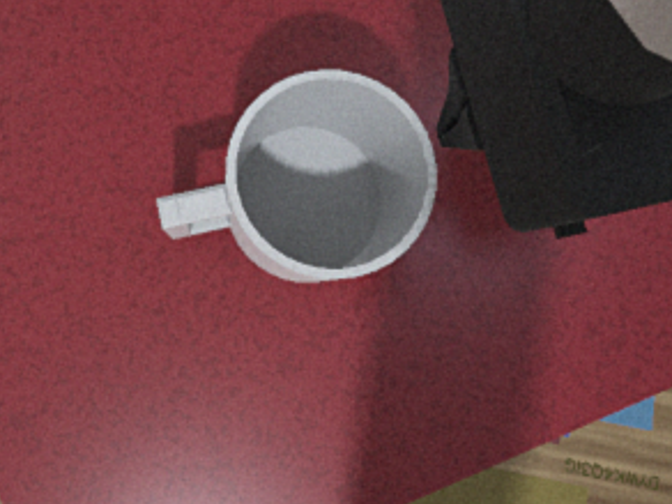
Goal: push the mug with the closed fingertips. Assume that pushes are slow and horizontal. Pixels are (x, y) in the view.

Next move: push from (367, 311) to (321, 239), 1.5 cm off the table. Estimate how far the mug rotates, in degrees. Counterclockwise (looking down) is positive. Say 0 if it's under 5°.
0
